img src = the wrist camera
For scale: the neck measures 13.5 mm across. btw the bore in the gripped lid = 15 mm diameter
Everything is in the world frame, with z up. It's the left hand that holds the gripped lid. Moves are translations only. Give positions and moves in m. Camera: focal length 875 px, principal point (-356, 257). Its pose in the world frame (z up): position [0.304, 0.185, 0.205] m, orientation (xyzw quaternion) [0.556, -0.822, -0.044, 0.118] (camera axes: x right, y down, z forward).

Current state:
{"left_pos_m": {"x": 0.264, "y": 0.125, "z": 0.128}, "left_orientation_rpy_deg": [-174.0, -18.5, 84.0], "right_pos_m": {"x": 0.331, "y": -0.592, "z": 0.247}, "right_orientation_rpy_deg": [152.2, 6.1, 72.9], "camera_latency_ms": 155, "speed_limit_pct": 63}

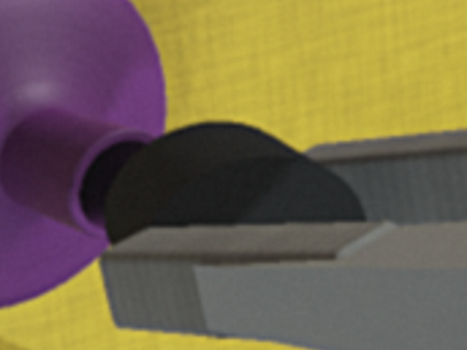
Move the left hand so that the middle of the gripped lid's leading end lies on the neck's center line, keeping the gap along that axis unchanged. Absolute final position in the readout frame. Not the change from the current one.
{"x": 0.264, "y": 0.126, "z": 0.128}

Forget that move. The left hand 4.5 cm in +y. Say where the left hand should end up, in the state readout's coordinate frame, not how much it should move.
{"x": 0.264, "y": 0.170, "z": 0.128}
